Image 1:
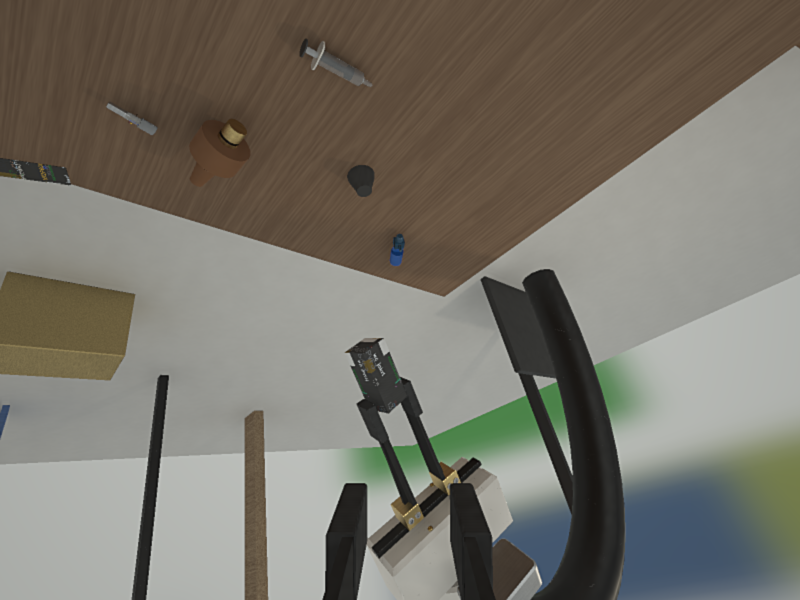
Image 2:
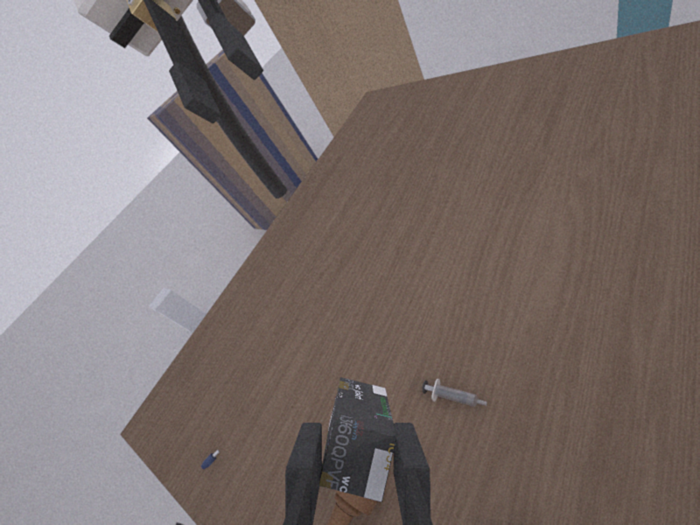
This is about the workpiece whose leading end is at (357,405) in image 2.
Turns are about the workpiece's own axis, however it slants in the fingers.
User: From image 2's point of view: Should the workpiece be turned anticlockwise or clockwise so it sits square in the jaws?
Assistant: Anticlockwise

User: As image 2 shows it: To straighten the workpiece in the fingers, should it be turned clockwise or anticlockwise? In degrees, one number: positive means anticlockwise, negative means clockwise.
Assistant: +14

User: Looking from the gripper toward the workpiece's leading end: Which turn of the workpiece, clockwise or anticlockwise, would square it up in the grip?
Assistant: Anticlockwise
